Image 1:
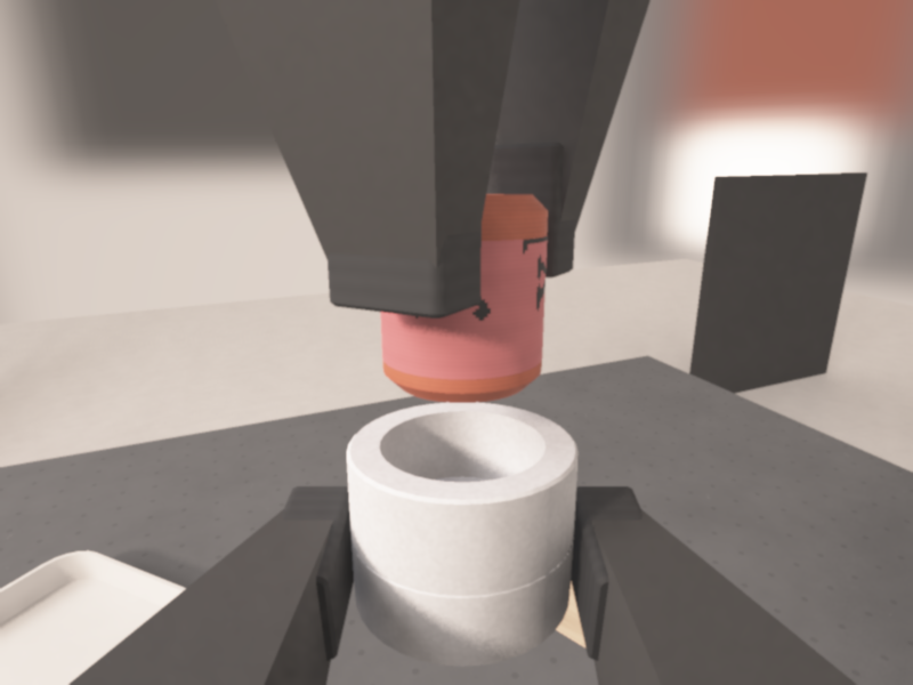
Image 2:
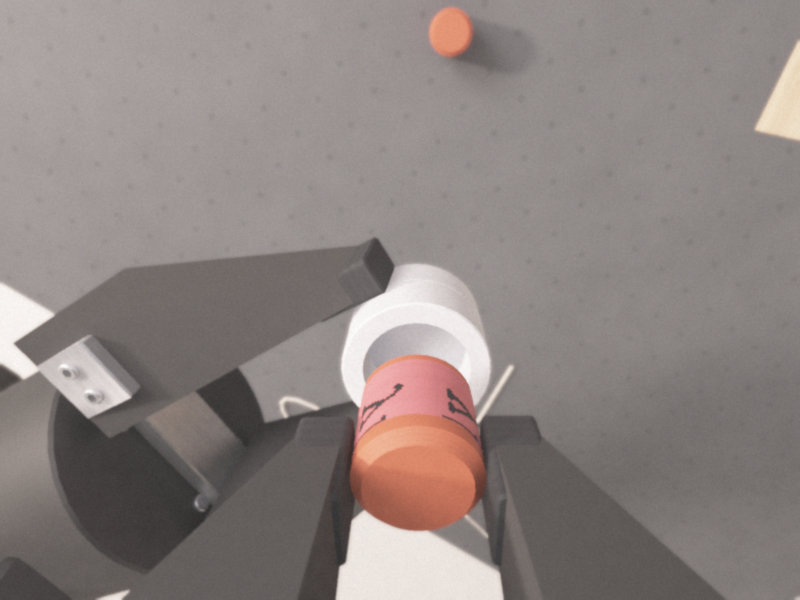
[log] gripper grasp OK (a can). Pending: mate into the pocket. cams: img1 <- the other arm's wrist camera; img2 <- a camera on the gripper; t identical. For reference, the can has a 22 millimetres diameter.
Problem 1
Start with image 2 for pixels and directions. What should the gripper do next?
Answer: It's lined up and straight, so slide it straight in.
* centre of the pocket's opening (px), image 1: (462, 441)
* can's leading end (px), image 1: (462, 380)
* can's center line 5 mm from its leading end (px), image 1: (462, 346)
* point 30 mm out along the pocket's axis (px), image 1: (462, 232)
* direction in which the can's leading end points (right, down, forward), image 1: [0.00, 0.97, 0.26]
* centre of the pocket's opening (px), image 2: (416, 371)
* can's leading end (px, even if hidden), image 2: (416, 396)
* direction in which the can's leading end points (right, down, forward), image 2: [0.01, -0.42, 0.91]
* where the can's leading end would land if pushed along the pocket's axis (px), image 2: (416, 371)
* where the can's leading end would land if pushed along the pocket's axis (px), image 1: (462, 441)
